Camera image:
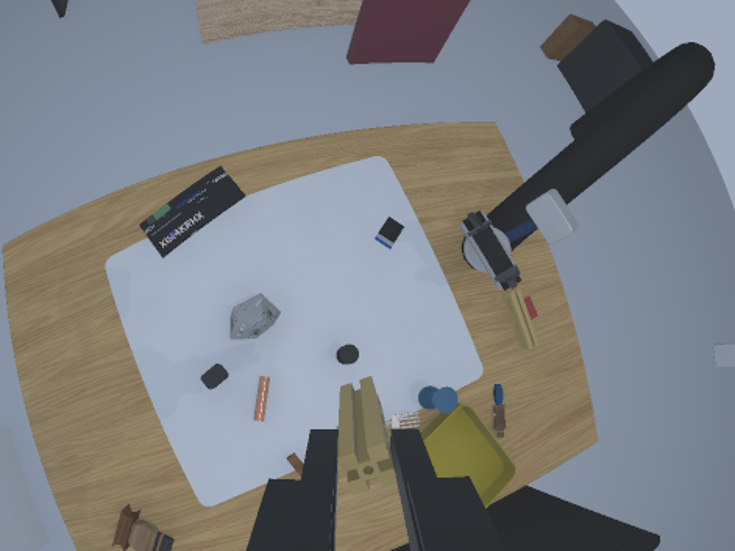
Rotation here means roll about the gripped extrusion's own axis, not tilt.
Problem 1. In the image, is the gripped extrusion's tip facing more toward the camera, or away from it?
Away
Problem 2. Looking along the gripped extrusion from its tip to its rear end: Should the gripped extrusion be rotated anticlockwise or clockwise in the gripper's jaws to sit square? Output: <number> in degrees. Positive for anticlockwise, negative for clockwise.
20
